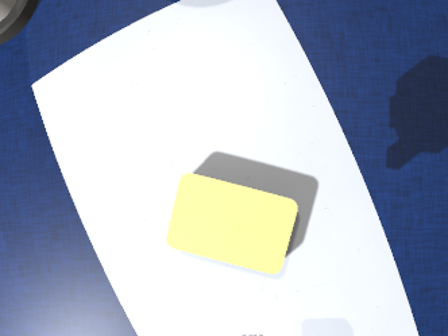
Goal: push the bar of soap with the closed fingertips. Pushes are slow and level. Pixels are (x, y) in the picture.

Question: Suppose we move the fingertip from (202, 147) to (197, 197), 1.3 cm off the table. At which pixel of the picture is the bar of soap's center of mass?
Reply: (232, 222)

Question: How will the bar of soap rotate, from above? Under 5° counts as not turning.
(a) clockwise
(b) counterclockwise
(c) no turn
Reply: b
